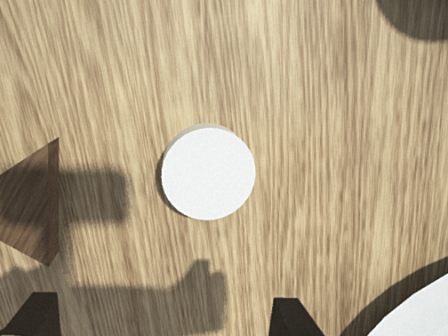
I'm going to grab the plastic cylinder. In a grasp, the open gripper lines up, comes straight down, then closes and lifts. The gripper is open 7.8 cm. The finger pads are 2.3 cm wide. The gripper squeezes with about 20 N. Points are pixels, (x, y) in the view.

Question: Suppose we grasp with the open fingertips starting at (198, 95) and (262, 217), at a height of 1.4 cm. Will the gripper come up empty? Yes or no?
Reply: No
